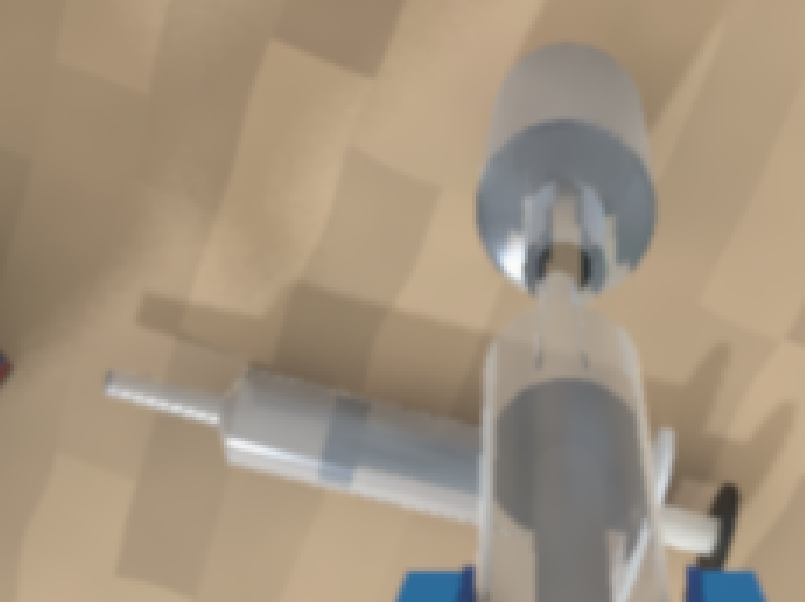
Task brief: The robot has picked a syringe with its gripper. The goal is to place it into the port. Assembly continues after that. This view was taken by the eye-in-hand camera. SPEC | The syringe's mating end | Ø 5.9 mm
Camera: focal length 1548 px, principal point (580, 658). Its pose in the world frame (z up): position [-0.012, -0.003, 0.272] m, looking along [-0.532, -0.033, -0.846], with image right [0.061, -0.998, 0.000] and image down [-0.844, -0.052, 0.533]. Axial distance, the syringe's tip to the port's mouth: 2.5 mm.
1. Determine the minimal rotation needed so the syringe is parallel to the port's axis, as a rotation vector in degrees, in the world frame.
[-2, 5, 0]

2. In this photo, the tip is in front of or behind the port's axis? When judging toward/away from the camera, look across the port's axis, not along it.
Behind

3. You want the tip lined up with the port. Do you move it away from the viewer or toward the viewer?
Toward

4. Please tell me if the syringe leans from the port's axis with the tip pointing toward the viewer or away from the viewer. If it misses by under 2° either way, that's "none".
Toward

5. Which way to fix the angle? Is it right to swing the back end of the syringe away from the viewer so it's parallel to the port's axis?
No

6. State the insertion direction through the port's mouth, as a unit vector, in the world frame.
[0.00, 0.00, -1.00]

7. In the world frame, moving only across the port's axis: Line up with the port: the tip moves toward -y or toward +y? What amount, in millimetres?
0.7 mm -y

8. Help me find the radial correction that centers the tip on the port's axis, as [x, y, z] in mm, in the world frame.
[1.8, -0.7, 0.0]
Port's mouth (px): (564, 269)
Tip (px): (558, 289)
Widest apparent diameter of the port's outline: 56 px
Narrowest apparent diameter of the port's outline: 54 px
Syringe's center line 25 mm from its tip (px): (562, 379)
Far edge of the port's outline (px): (563, 296)
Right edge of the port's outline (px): (592, 270)
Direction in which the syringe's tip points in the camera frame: [-0.03, -0.60, 0.80]
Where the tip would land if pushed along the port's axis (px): (558, 282)
